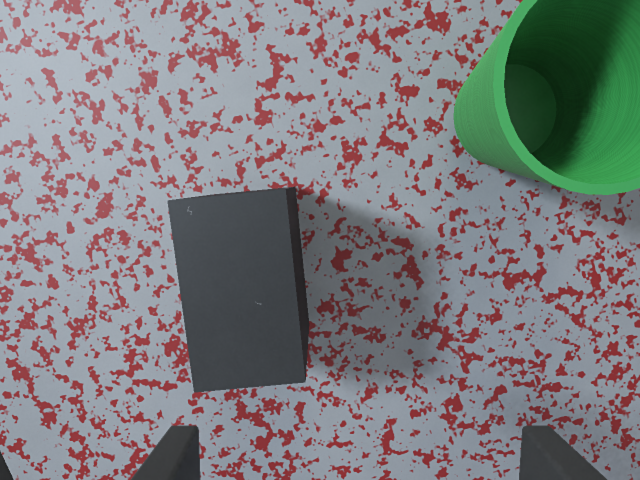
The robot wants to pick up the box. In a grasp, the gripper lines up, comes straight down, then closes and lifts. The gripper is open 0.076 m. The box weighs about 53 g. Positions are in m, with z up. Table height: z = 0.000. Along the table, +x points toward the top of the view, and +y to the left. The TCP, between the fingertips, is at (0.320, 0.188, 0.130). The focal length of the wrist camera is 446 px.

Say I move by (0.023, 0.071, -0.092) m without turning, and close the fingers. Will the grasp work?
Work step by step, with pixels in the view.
Open fingertips: (91, 278) and (266, 279)
Their height above the table: 0.038 m
Way in: a finger hits the box at (274, 276).
Answer: No.
